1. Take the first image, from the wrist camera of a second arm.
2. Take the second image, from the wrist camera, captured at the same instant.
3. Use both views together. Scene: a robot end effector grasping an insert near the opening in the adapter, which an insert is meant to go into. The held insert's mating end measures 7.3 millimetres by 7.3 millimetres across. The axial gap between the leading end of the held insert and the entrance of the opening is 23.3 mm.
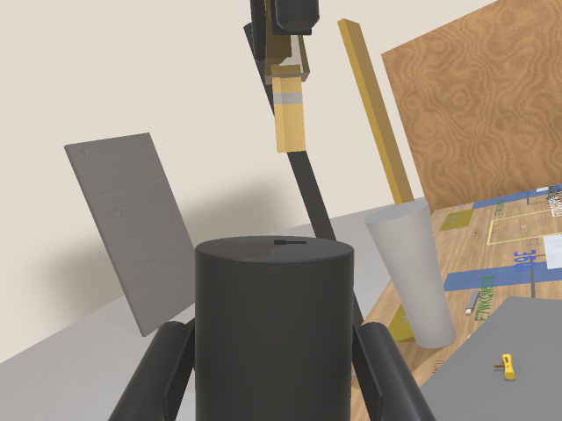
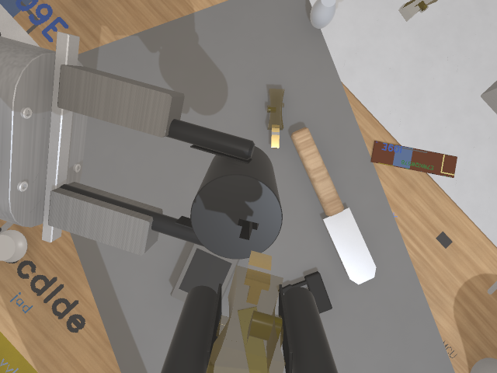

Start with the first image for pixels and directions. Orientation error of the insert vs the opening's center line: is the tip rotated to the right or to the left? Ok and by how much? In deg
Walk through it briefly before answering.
Tip at (291,151)
20 mm back along its center line: (285,72)
If it were straight, that would be at (292,73)
The difference has a component of 6.7 px to the left
At about 3.9 px/mm, that's 6.7 / 3.9 = 1.7 mm
Its back end leans asin(1.7 / 20) = 5° that way, so its tip points to the right
Answer: 5 degrees right
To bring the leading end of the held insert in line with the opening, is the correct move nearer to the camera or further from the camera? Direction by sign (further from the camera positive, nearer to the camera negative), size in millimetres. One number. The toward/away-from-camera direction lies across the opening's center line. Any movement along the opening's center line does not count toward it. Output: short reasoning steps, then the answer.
The first image: tip at (291,151), opening at (290,242)
The second image: tip at (259,262), opening at (246,230)
Let g be the gap along the axis, d the offset away from the first image's camera, and s the offset to the right in the first image
s ≈ 0.0 mm
In the first image it looks 23.7 mm out along the axis: 0.99 g + 0.15 d = 23.7
In the second image it looks 4.8 mm across the axis (right is positive): 0.97 d - 0.24 s = 4.8
Solving: g = 23.2 mm, d = 4.9 mm
Answer: -4.9
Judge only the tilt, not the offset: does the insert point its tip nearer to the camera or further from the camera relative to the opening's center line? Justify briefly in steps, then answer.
If it were straight, the insert would be seen about 95° from end-on
It's seen about 89° from end-on
Its back end leans 95 - 89 = 6° nearer to the camera, so its tip points further from the camera
Answer: further
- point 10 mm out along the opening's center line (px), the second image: (246,241)
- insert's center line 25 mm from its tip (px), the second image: (253,299)
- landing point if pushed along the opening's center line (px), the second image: (258,233)
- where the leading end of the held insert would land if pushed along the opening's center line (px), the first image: (290,239)
